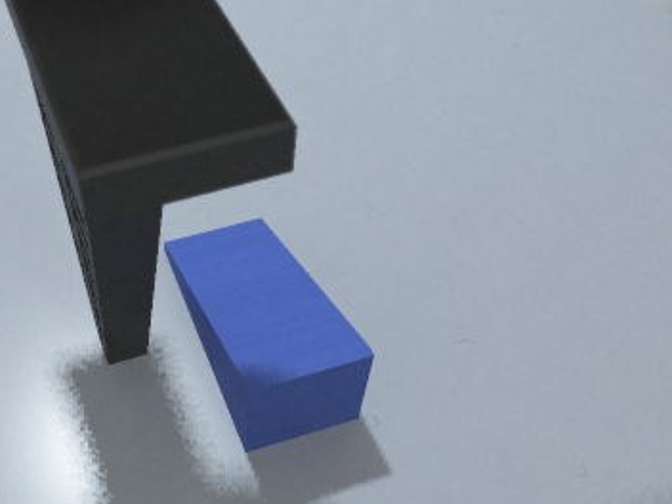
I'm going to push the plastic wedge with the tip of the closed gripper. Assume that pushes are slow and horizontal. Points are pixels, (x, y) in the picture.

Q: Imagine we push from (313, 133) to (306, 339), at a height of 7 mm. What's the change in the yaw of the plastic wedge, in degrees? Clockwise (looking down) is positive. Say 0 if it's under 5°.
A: 0
